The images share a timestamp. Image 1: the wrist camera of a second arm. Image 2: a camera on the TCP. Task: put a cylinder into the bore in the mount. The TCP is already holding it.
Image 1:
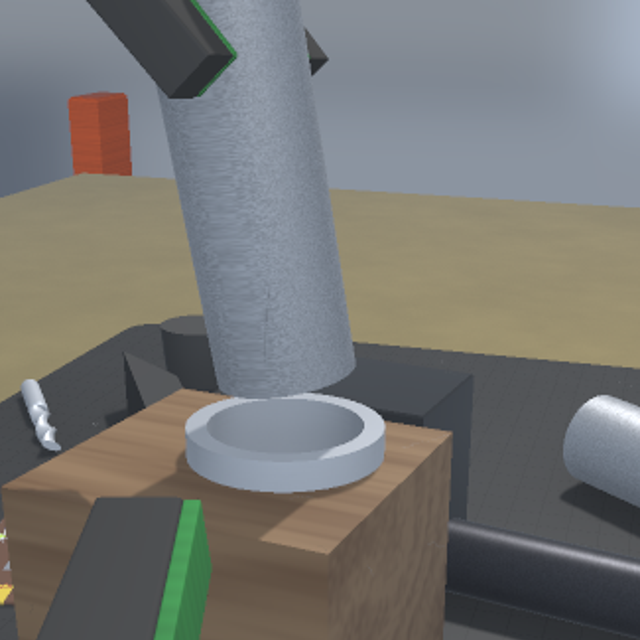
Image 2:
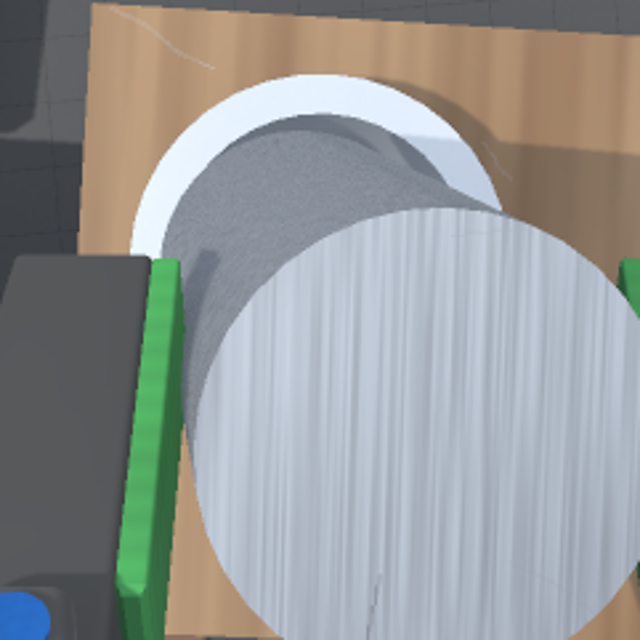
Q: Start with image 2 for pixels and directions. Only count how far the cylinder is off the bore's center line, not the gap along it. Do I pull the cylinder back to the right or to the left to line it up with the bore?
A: right

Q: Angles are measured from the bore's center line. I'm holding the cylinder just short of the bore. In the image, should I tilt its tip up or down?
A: Down

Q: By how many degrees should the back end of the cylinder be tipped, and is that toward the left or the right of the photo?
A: 4°, toward the left.

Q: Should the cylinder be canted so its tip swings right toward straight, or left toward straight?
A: Right

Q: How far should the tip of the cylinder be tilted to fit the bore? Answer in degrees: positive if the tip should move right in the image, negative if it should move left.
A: +4°

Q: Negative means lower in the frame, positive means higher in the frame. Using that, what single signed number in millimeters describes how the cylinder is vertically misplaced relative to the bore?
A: -1 mm

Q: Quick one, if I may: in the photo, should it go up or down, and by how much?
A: Up, 1 mm

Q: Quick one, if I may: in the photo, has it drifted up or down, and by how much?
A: Down, 1 mm
